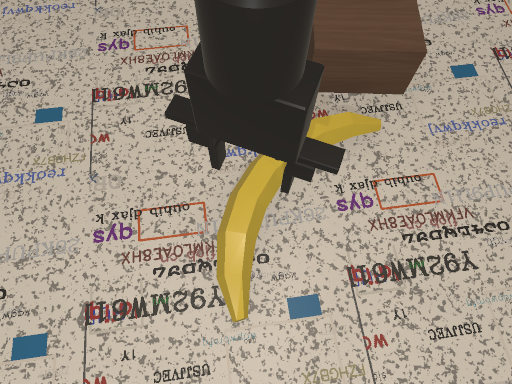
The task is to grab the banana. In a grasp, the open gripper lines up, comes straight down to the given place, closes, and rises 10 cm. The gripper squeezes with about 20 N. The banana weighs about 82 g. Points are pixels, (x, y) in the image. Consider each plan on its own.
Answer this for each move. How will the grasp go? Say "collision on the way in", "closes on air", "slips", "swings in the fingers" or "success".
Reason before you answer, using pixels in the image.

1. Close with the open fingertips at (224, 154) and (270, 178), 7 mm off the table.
Way in: a finger hits the banana at (271, 168).
Answer: collision on the way in

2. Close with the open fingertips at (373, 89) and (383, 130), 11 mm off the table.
Way in: a finger hits the block at (393, 51).
Answer: collision on the way in

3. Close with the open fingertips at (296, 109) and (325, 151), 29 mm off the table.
Way in: clear.
Between the pads: nothing. They close 5 mm short of it.
Answer: closes on air

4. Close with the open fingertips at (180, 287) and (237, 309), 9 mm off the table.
Way in: a finger hits the banana at (240, 300).
Answer: collision on the way in
